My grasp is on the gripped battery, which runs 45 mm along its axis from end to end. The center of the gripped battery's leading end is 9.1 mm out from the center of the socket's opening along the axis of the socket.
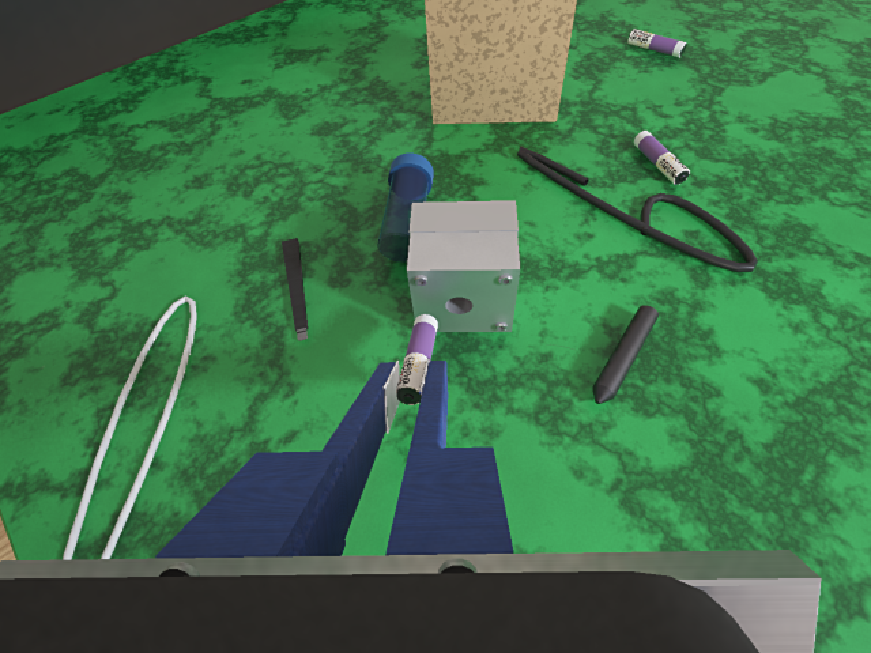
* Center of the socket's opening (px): [459, 305]
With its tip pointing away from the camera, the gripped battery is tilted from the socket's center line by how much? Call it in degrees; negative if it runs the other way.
16
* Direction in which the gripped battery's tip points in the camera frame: [0.13, -0.63, 0.77]
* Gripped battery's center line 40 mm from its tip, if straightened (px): [421, 405]
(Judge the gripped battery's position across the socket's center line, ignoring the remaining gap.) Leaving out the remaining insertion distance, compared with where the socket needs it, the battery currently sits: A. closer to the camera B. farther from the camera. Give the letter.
B
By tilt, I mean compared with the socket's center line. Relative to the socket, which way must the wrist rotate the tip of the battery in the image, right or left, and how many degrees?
Left, 6 degrees
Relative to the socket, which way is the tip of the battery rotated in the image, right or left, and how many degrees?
Right, 6 degrees
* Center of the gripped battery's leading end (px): [426, 323]
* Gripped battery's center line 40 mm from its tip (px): [410, 388]
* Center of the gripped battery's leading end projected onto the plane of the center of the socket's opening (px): [427, 307]
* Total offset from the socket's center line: 14.6 mm
